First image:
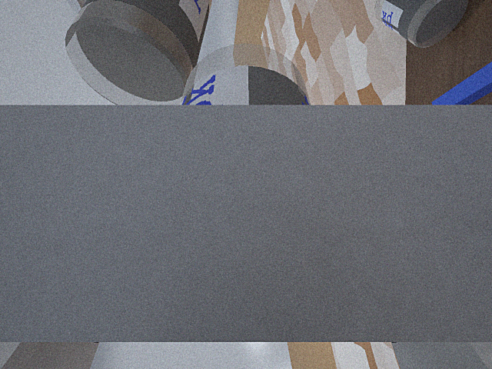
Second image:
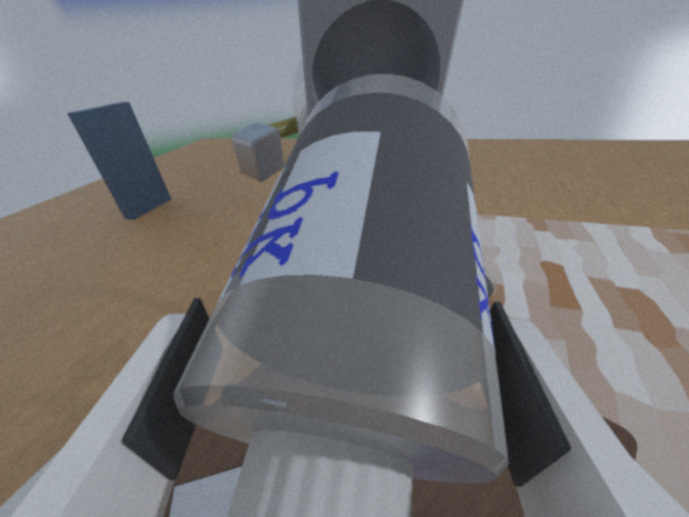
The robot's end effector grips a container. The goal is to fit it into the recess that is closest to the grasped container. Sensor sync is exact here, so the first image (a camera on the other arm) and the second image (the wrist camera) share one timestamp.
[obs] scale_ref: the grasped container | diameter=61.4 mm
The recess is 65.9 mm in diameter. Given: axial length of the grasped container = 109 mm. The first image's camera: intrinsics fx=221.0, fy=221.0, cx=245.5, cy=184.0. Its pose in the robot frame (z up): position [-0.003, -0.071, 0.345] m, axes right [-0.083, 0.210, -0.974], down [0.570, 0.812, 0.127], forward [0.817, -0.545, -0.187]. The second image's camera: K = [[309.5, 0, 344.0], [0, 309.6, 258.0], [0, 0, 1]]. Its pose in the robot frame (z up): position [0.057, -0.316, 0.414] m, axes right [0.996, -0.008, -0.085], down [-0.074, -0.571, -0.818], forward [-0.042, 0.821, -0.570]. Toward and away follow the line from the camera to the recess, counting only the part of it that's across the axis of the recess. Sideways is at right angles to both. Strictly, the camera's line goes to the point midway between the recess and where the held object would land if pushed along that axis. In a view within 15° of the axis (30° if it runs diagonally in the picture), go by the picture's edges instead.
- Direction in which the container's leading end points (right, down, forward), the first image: [-0.08, 0.91, -0.40]
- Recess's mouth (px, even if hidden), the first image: (70, 184)
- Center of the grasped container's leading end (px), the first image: (132, 80)
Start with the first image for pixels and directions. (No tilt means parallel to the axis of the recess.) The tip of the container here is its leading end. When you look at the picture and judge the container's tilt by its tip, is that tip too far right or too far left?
The tip is too far right.
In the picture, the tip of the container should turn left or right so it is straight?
left
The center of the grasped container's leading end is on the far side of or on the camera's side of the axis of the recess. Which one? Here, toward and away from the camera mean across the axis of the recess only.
Camera's side
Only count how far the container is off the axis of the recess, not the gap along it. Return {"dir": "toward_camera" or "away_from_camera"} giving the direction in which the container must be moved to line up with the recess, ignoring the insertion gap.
{"dir": "away_from_camera"}
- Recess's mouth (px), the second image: (375, 82)
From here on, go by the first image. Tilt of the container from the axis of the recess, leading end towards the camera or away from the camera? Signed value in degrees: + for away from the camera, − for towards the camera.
12
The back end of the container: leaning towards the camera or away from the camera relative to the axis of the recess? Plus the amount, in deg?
Towards, 12°
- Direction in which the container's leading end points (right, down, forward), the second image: [0.17, -0.77, 0.61]
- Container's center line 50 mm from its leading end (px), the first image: (154, 23)
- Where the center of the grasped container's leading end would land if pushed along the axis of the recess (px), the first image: (79, 178)
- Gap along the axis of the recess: 67.1 mm
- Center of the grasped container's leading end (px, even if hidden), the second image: (381, 159)
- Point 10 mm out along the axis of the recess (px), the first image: (81, 164)
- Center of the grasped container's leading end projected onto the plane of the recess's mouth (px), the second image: (367, 94)
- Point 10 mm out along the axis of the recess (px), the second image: (377, 88)
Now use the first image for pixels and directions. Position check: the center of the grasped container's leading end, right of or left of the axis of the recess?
Right
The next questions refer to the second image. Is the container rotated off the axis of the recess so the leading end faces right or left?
Right
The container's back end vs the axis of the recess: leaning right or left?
Left
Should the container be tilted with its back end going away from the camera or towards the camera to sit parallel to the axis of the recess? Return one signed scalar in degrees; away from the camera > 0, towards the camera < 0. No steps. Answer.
-1
